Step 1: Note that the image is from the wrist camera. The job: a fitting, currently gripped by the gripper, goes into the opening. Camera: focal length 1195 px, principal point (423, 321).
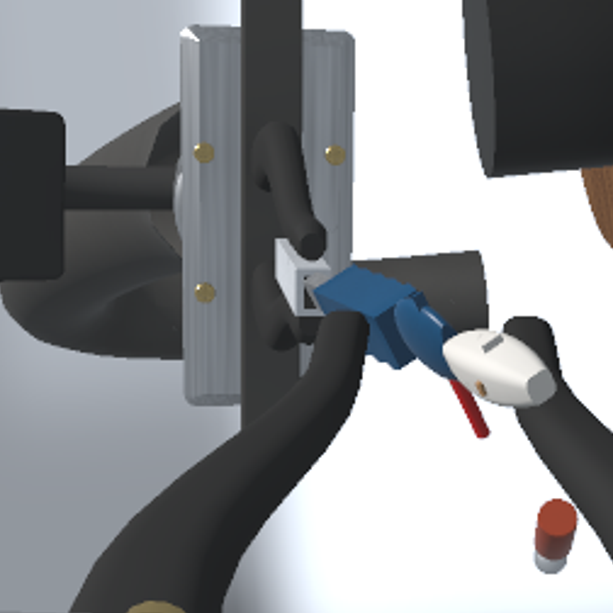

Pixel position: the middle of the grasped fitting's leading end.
(316, 290)
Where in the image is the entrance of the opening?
(313, 292)
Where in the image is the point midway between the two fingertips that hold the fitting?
(436, 327)
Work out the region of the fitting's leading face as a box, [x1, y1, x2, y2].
[301, 271, 330, 308]
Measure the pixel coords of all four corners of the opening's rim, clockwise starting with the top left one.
(303, 275), (322, 275), (322, 308), (303, 308)
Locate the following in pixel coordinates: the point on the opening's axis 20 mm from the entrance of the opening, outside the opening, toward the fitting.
(328, 315)
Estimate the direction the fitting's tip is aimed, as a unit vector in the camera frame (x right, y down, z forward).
[-0.46, -0.19, 0.87]
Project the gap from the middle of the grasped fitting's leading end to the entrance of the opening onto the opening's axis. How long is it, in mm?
Hard to tell when looking along the axis: probably 0 to 10 mm. A side view would settle it.
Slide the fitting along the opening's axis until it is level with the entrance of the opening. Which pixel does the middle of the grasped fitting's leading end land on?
(312, 284)
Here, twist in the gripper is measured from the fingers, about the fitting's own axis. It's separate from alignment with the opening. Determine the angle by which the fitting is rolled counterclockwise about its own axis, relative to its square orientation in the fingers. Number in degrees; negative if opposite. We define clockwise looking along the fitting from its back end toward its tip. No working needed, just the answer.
29
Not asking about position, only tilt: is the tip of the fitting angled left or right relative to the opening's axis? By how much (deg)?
16° left
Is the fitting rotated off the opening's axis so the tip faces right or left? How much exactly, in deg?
16° left
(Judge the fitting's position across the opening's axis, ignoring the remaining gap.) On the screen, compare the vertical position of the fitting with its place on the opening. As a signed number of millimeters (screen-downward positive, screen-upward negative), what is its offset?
-1.2 mm
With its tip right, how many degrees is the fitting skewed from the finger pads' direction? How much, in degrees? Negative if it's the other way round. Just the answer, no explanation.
-28
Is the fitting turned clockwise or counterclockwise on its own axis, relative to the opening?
Counterclockwise
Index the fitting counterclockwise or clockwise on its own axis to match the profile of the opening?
Clockwise
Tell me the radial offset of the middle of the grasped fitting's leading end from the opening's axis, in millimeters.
1.2
